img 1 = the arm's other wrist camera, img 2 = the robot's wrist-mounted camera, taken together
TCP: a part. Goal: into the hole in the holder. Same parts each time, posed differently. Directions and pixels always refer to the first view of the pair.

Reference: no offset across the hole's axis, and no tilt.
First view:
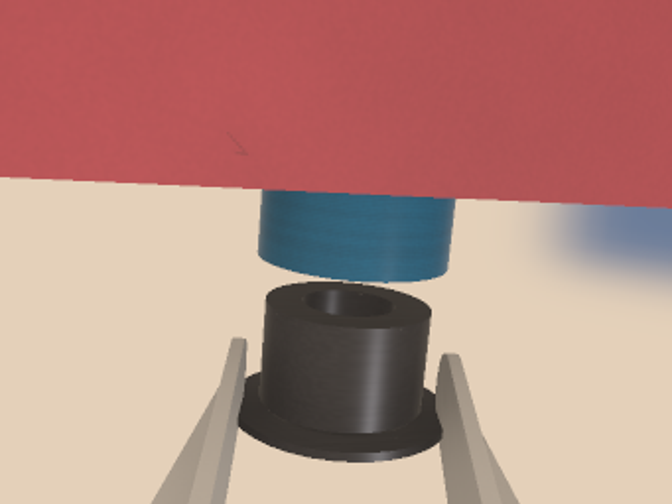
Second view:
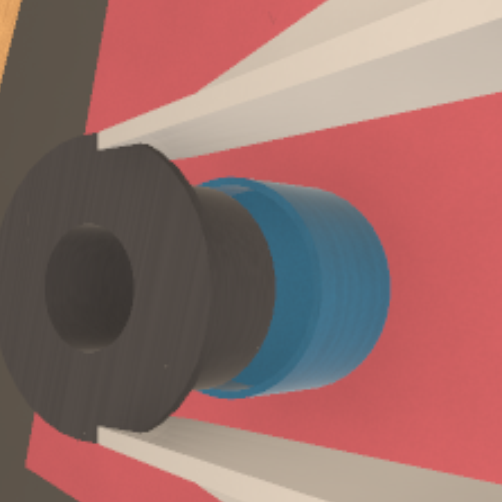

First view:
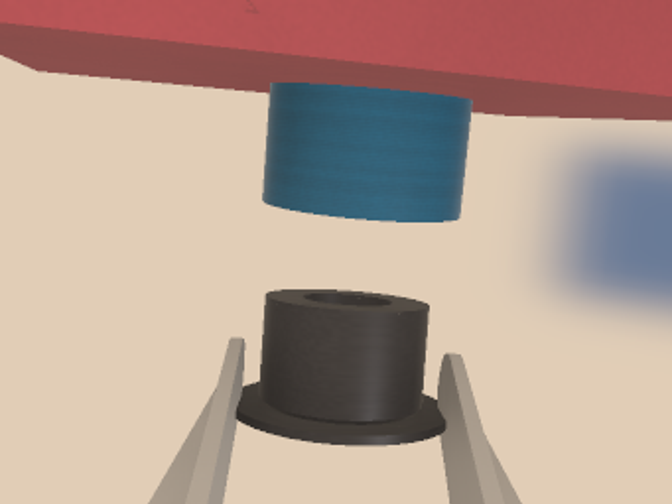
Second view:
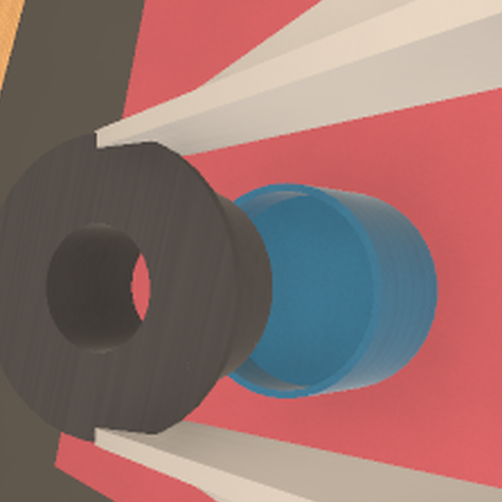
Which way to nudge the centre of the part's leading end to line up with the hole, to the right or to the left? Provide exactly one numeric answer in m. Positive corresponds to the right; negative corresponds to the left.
0.0012

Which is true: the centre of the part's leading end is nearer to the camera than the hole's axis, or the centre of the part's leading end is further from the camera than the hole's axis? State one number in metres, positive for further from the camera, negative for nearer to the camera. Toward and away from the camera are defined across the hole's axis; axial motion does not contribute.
0.0073

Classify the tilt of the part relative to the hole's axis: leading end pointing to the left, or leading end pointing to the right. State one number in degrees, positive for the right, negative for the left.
-1
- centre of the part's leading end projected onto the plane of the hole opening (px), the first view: (355, 203)
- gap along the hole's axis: 0.0218 m

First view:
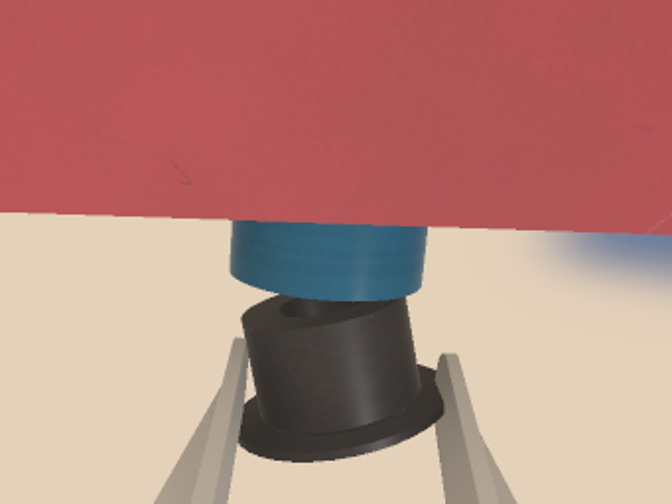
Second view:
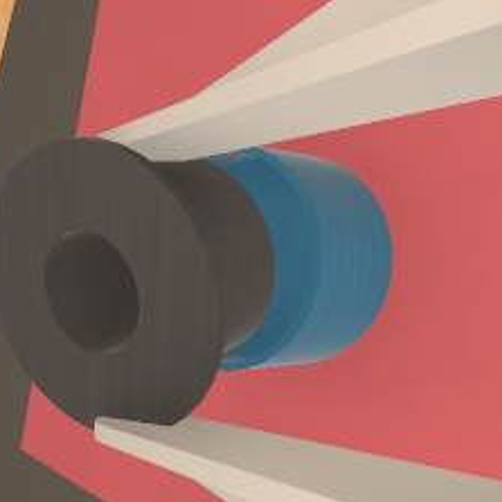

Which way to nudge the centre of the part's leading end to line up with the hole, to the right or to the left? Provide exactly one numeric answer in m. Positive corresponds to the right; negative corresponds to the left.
0.0002

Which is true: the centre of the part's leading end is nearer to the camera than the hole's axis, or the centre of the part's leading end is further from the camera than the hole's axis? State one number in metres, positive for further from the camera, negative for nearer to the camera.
0.0026

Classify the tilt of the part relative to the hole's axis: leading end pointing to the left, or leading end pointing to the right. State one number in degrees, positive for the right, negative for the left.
-15
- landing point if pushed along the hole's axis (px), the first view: (325, 271)
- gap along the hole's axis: 0.0070 m

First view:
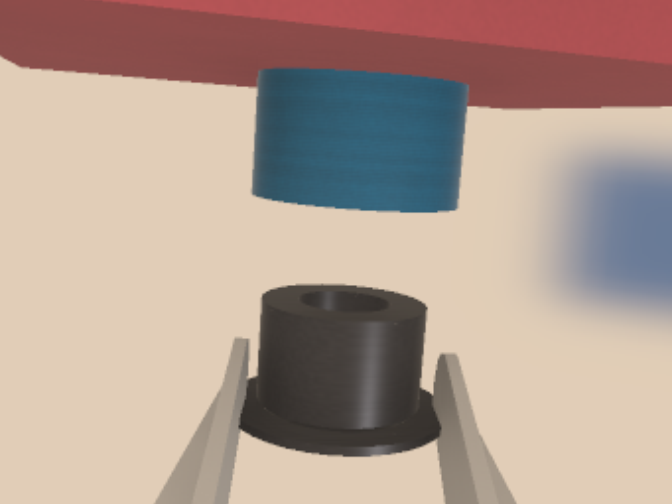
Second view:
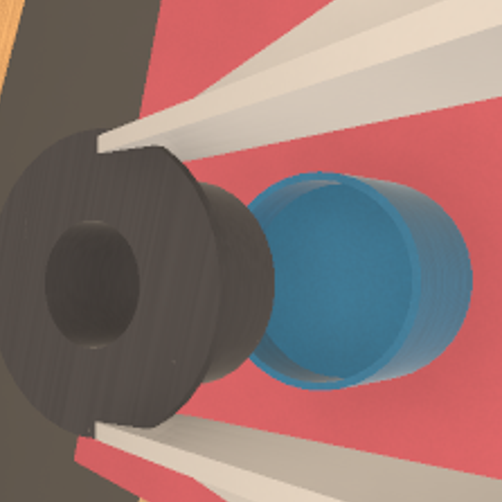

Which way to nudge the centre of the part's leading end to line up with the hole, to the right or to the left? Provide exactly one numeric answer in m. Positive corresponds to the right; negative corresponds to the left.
0.0006

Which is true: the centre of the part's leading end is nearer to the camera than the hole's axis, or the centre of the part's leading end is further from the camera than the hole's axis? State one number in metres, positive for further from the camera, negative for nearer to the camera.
0.0121

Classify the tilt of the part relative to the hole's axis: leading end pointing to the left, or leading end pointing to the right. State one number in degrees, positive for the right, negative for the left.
0
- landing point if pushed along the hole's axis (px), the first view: (352, 194)
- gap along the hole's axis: 0.0239 m

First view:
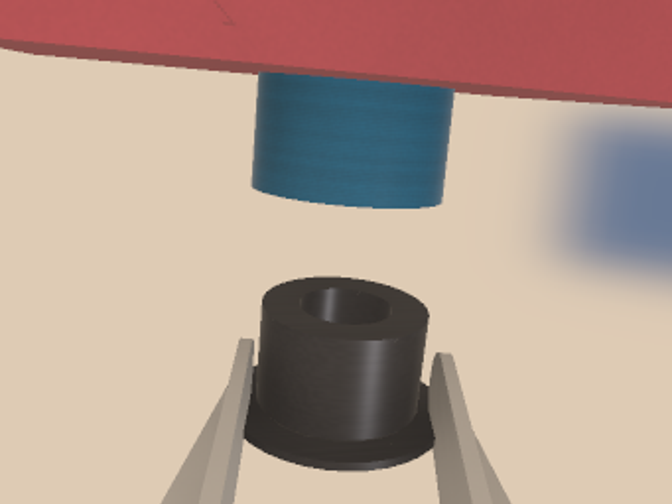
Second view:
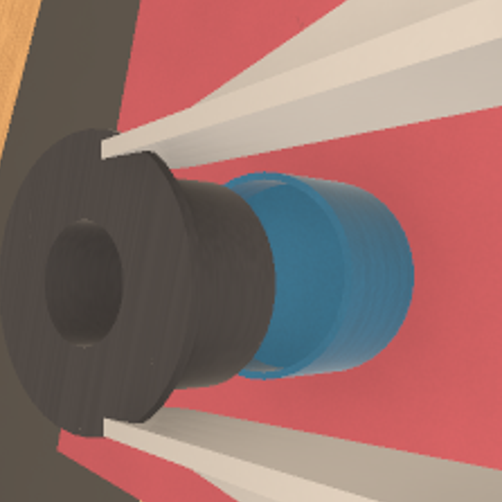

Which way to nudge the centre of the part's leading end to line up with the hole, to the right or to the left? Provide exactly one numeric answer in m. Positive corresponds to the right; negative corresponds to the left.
-0.0020

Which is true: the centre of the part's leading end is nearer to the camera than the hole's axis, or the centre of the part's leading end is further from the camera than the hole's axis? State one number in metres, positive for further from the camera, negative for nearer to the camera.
-0.0037

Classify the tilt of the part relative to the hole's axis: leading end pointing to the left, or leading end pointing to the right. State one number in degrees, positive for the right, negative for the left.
0
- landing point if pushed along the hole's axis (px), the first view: (355, 195)
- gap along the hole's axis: 0.0247 m

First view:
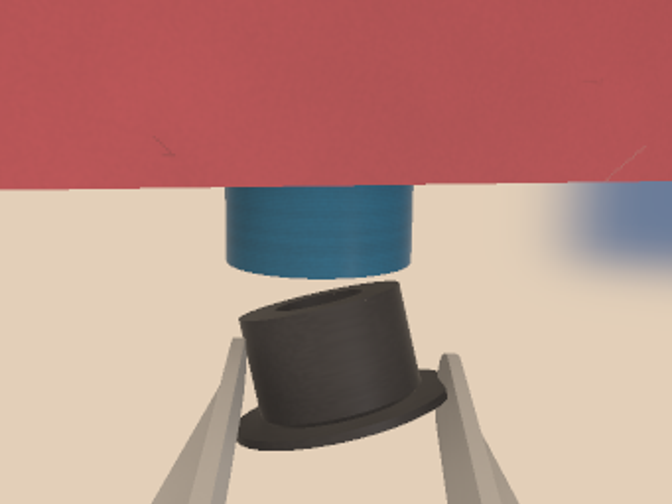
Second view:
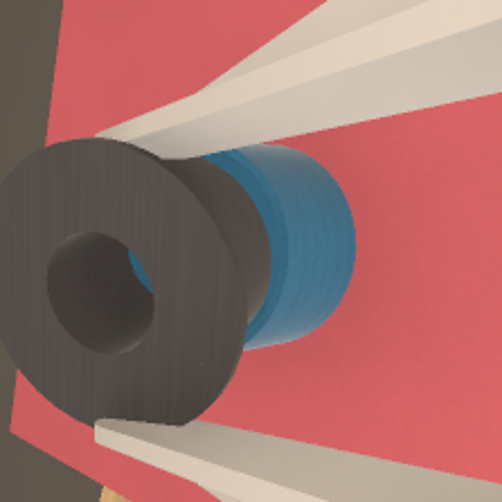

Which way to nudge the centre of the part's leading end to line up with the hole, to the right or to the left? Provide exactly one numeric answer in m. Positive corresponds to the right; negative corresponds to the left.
-0.0002

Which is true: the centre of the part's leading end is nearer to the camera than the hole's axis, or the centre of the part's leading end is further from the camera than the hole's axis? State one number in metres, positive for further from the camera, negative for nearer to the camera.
-0.0030

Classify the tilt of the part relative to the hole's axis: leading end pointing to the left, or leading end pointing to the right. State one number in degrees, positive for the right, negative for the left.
-13
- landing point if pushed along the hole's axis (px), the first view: (319, 261)
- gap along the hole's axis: 0.0089 m
